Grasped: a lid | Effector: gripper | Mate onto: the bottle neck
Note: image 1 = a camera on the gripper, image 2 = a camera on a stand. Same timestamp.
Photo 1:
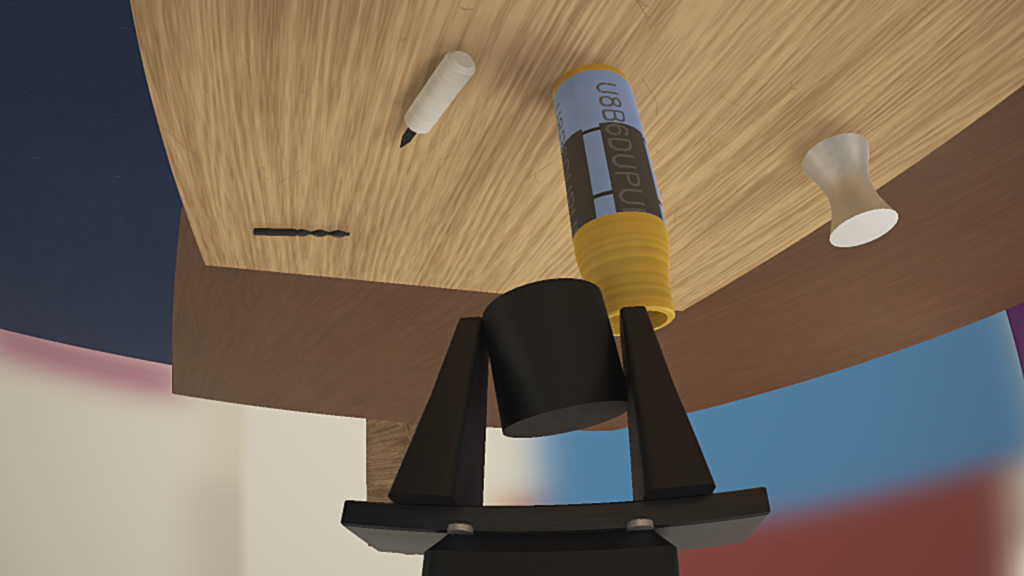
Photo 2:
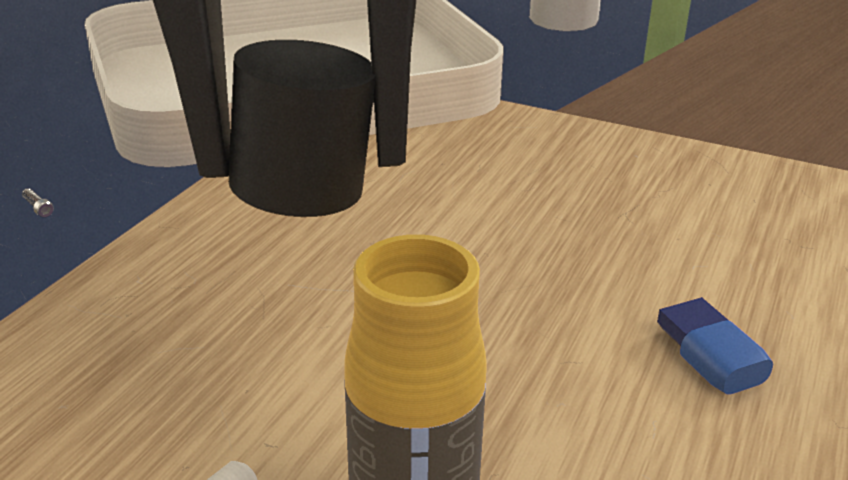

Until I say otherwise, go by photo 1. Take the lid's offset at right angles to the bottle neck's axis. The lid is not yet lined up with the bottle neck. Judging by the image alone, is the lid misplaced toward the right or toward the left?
Toward the left
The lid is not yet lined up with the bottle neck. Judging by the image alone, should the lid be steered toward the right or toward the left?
Toward the right
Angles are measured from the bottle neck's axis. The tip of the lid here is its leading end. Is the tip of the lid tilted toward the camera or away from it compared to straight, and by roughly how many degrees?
Away from the camera, 2°
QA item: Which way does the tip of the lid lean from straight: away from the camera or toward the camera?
The tip leans 2° away from the camera.
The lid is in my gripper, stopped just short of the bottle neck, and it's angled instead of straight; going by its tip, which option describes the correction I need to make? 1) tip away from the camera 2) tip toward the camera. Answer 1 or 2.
2
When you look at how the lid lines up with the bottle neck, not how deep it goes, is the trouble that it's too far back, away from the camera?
No
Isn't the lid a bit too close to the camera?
Yes
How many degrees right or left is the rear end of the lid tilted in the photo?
7° right.
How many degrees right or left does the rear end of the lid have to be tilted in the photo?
7° left.
